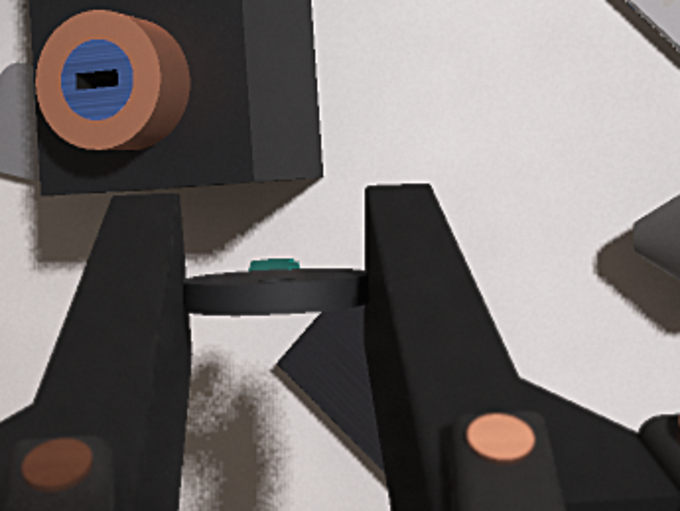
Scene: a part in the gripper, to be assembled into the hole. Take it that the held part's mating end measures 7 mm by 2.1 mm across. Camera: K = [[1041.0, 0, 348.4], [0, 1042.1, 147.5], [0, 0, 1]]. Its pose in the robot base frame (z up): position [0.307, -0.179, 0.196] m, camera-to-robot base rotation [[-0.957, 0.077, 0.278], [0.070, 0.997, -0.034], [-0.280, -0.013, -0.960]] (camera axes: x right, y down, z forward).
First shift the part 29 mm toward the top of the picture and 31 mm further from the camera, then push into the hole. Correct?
No. Tilt the part's tail end 20° further from the camera, pivoting on its tip. Then make that move, and slide it straight in.
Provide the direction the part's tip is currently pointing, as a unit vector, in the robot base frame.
[0.35, 0.01, -0.94]
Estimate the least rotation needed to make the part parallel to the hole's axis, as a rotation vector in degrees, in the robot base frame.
[0, 21, 0]
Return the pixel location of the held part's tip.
[275, 265]
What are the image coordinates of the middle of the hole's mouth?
[96, 79]
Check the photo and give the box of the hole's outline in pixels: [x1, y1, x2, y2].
[75, 69, 118, 90]
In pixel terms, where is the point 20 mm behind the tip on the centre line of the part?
[276, 276]
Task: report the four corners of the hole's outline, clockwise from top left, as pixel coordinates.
[75, 73], [117, 69], [118, 85], [76, 90]
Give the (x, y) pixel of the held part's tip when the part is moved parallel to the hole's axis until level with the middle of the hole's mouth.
[285, 263]
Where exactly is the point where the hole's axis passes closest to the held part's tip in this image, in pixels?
[83, 77]
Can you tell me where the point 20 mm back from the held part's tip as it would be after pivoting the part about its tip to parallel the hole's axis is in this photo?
[221, 280]
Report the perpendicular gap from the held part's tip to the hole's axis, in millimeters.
43
